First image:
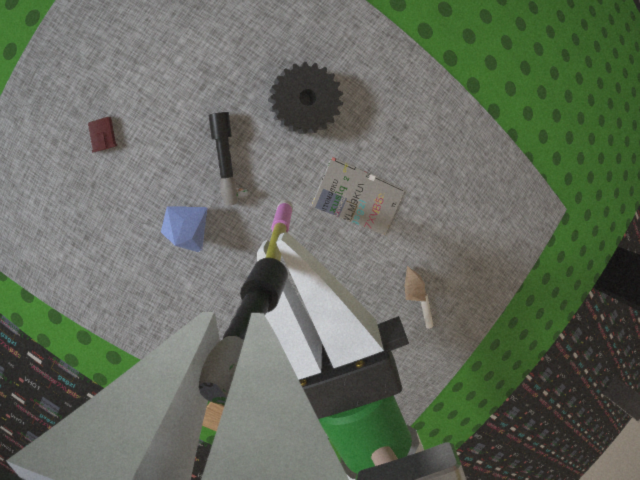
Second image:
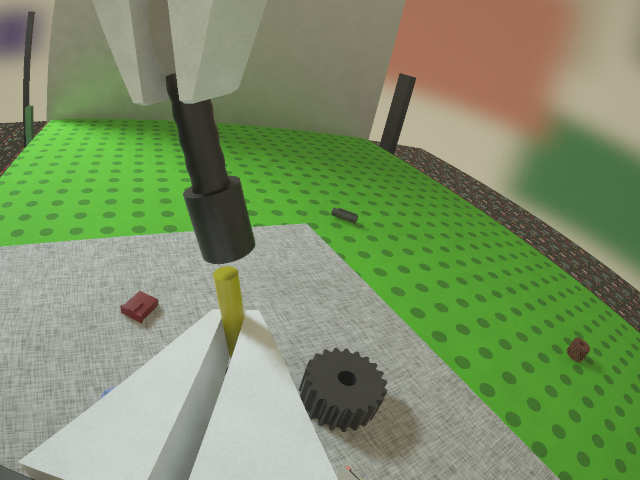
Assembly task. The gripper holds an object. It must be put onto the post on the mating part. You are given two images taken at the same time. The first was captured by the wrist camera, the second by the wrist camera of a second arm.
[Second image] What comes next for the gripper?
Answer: Swing the object's rear end 8° right and 3° to the near side, pivoting on its leading end. Shift the object 2 mm left and 1 mm to the near side. Then slide it straight on.
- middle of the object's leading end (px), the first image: [270, 273]
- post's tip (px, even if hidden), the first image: [270, 270]
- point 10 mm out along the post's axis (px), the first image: [268, 280]
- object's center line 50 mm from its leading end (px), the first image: [234, 347]
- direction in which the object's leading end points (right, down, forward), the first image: [0.13, -0.40, 0.91]
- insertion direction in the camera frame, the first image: [-0.01, -0.36, 0.93]
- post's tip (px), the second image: [225, 273]
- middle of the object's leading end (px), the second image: [229, 249]
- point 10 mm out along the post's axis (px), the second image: [220, 243]
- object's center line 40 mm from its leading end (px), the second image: [192, 108]
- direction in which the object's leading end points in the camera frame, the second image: [0.15, 0.88, 0.46]
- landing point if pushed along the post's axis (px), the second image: [232, 270]
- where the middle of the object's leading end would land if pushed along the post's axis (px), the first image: [272, 266]
